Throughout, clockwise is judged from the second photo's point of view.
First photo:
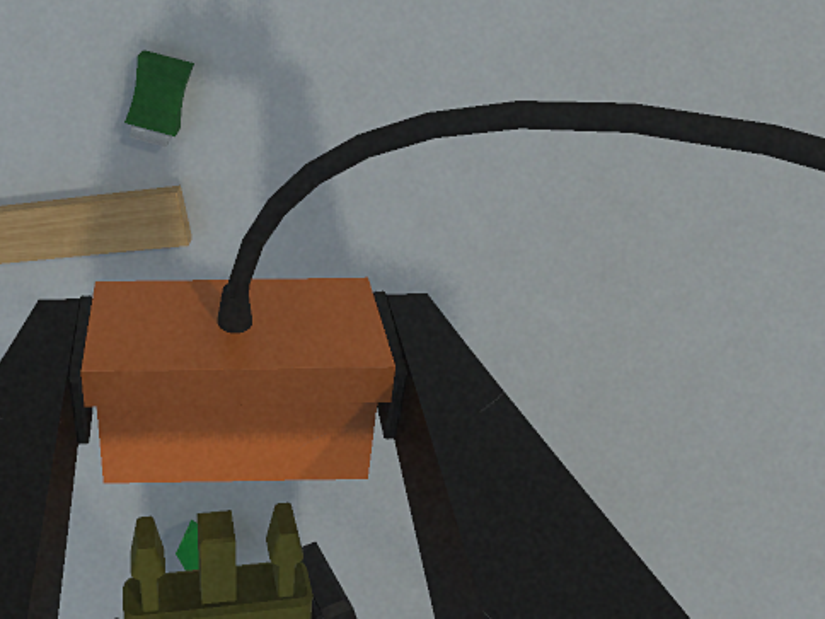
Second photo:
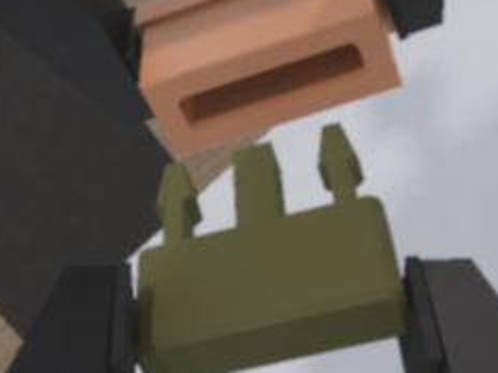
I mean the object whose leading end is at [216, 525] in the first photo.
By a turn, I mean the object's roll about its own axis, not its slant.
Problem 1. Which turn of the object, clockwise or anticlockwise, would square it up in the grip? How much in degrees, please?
Clockwise, 16°
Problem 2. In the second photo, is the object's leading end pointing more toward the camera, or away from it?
Away
